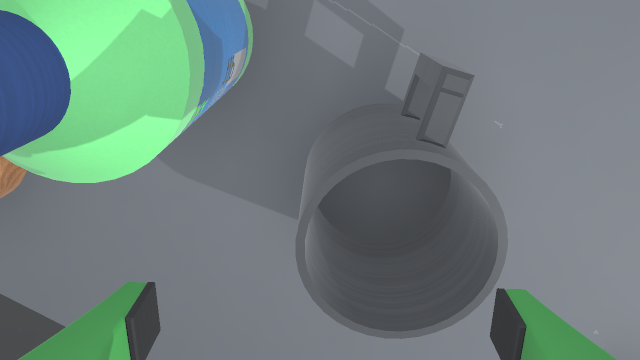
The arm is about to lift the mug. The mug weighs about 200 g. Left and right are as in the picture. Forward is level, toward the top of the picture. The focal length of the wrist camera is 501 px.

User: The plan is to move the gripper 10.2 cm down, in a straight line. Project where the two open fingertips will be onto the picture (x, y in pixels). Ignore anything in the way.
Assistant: [234, 169] and [420, 172]

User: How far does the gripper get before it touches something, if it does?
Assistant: About 8.4 cm
